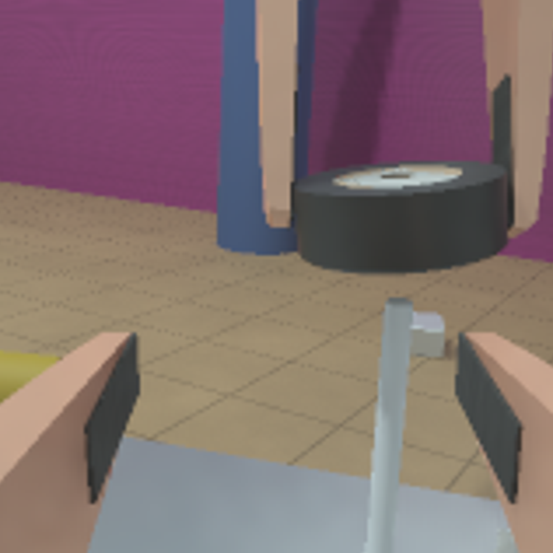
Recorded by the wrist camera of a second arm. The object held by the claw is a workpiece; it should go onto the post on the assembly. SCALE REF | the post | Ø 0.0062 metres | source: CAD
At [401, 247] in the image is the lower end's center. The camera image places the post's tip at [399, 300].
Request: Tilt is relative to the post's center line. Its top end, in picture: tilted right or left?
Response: left

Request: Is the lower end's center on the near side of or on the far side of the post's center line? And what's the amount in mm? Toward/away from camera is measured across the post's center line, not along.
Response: Can't tell exactly from this view: somewhere between 4.0 mm to the near side and 9.0 mm to the far side. I'd look again from closer, or from another side.

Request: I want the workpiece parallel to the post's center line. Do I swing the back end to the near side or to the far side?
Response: far side

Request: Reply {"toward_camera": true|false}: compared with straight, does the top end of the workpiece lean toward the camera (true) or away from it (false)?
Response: {"toward_camera": true}

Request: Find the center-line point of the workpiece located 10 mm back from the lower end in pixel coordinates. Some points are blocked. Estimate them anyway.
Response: [398, 202]

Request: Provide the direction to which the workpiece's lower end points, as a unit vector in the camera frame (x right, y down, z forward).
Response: [0.09, 0.97, 0.23]

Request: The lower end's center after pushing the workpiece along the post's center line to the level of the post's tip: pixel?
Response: [397, 297]

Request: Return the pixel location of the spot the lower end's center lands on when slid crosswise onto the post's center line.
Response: [403, 249]

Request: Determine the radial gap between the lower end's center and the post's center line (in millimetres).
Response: 2.0
